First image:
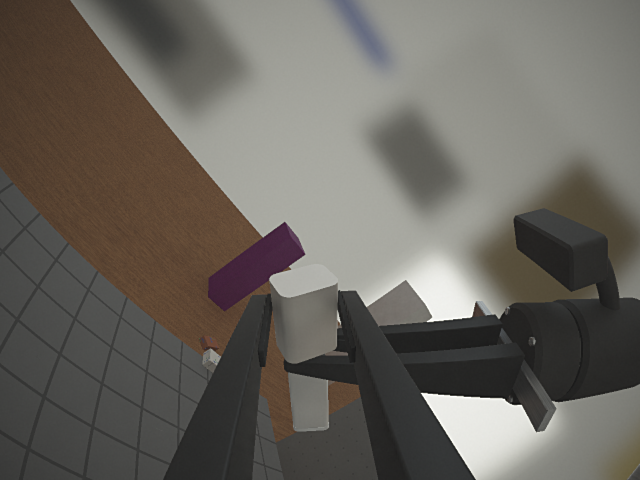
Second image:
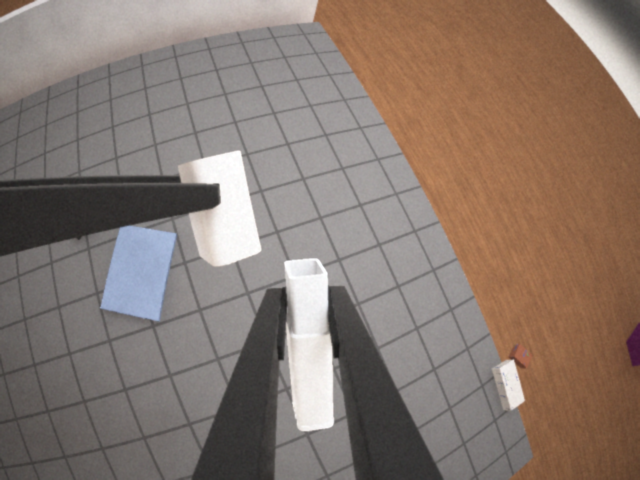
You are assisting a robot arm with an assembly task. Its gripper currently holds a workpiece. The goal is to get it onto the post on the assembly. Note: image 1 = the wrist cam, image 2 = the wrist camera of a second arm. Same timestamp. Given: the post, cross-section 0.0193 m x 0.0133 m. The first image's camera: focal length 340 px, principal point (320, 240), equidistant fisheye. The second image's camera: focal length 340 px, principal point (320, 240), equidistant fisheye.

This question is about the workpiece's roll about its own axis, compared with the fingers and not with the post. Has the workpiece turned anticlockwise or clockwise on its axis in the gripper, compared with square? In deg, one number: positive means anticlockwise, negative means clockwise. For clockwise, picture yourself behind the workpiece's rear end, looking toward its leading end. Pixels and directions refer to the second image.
23

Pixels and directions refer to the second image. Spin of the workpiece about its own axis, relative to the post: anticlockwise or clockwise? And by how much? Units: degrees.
anticlockwise, 23°

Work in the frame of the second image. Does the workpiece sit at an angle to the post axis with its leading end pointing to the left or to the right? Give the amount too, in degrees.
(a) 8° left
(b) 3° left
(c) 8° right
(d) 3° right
c

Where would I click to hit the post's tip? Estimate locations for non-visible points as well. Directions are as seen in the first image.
(305, 327)

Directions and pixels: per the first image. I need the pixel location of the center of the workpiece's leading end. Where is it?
(306, 344)

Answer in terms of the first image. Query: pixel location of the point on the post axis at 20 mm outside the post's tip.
(303, 293)

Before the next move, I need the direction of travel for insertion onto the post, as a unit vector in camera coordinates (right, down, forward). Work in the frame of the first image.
[0.02, 0.95, 0.30]

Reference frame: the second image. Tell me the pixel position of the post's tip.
(304, 267)

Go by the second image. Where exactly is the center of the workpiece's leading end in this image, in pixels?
(229, 253)

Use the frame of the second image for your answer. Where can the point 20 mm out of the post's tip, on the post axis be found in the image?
(302, 214)

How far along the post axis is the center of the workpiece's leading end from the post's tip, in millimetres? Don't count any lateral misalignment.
7.9 mm

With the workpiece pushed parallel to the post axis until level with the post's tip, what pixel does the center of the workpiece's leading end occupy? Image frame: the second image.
(231, 274)

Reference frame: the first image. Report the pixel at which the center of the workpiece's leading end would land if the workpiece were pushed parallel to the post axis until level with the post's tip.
(307, 359)
